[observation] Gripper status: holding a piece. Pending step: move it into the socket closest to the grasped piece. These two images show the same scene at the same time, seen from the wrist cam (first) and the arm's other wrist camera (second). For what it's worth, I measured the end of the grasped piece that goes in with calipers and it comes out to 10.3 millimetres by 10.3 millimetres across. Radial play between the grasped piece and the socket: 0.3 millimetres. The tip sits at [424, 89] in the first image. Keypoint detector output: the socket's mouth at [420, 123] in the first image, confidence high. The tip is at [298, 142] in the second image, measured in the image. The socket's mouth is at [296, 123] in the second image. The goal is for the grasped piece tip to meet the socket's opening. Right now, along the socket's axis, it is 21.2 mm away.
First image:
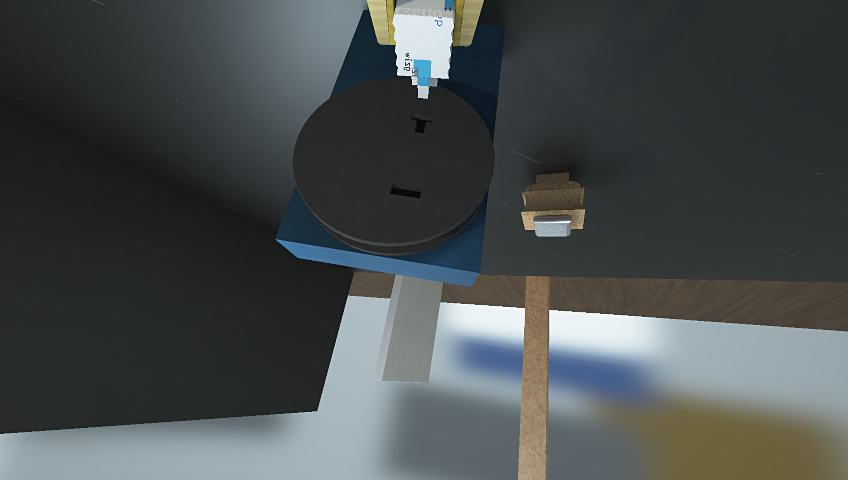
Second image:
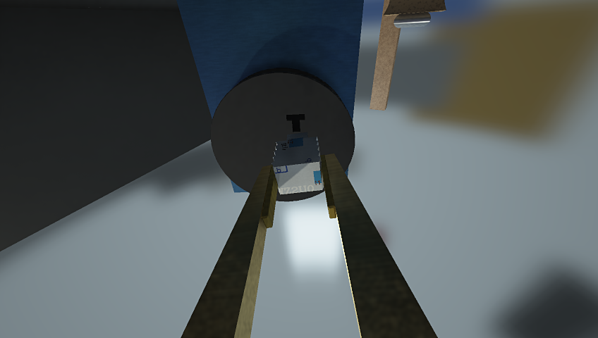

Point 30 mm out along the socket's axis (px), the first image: [420, 65]
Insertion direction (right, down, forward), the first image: [-0.01, 0.37, 0.93]
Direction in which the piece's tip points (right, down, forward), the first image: [-0.01, 0.37, 0.93]
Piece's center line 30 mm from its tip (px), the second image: [298, 176]
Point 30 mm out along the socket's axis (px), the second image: [295, 147]
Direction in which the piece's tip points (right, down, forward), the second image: [0.00, -0.56, 0.83]
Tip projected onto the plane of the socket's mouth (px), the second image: [298, 125]
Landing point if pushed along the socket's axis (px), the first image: [423, 127]

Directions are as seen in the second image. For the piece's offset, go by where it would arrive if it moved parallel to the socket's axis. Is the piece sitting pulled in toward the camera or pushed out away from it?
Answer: Pushed out away from the camera, 1.7 mm.

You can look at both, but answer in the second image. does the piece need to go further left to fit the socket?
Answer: yes

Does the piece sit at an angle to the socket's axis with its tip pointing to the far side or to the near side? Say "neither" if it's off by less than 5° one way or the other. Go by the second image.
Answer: neither

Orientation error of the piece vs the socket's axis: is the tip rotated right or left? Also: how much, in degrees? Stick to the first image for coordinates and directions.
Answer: 0°

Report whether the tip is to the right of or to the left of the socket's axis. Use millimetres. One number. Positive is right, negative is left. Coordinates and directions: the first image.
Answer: 1.3

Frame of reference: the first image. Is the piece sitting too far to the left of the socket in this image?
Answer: No
